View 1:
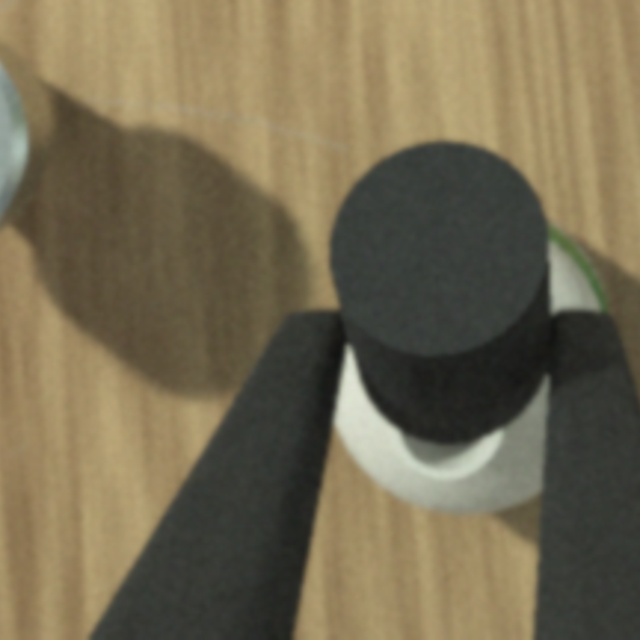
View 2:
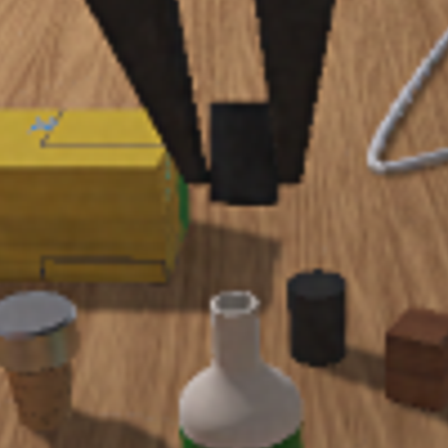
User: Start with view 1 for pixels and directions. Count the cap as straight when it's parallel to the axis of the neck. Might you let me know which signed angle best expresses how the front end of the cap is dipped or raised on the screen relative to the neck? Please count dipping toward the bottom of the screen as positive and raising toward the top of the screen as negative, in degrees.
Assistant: +28°
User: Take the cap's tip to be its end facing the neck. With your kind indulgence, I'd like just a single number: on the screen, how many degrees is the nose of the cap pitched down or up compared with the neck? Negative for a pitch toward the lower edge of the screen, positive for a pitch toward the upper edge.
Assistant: -28°
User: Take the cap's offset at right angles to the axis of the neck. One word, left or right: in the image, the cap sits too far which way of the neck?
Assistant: right
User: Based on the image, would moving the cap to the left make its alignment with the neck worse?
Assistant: No
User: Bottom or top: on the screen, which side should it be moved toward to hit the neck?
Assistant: bottom
